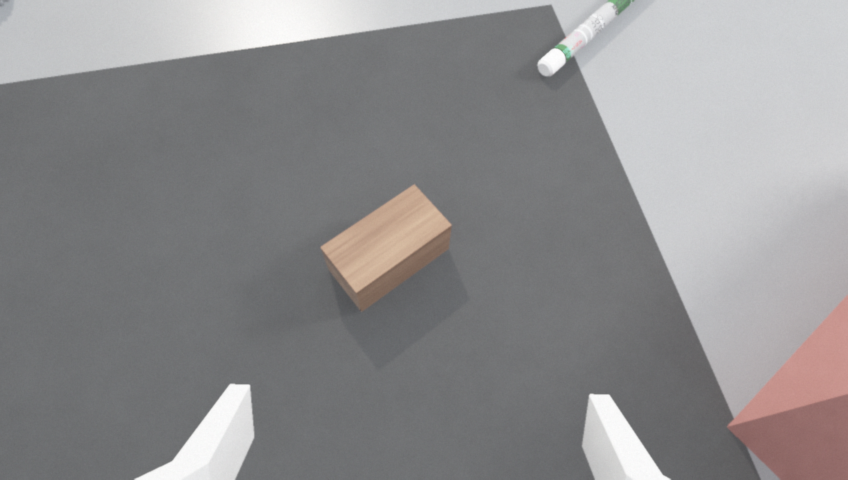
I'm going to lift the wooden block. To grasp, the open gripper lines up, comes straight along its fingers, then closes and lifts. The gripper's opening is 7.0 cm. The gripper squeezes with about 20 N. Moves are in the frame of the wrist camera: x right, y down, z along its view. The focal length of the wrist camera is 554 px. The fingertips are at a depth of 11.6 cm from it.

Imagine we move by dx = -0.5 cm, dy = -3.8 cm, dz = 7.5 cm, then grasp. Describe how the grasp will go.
It slips out of the fingers as they lift.

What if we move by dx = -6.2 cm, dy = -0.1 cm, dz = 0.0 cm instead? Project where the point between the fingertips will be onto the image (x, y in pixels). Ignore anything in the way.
[124, 413]
